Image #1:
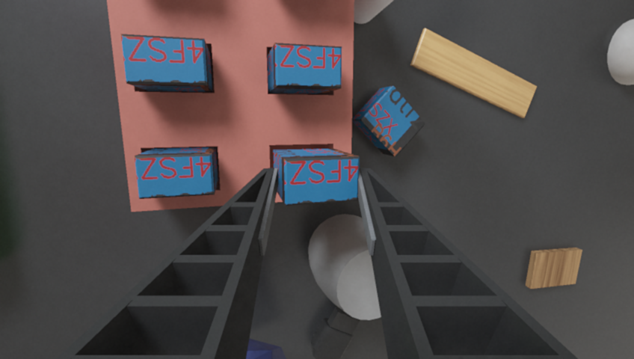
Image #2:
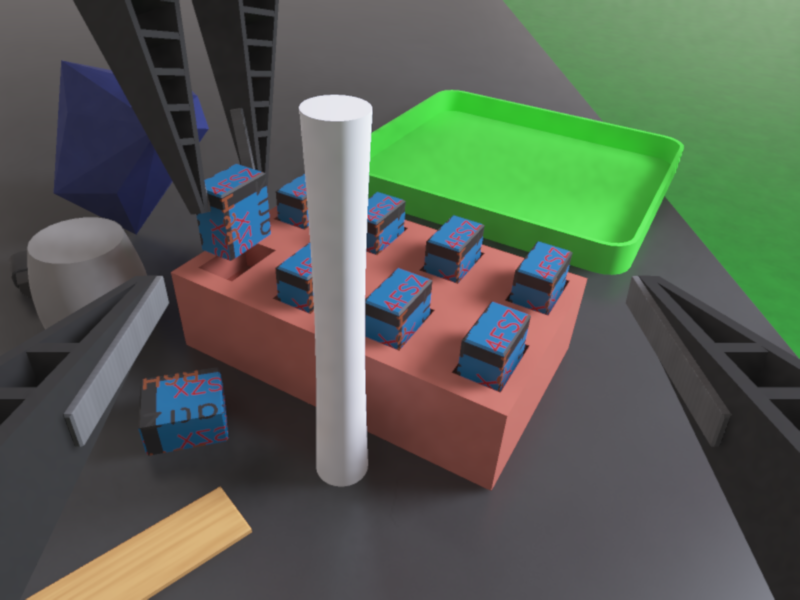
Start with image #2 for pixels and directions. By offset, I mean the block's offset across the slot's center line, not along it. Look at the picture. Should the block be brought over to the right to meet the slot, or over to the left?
left

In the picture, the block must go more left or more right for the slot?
More left

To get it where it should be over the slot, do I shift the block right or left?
left
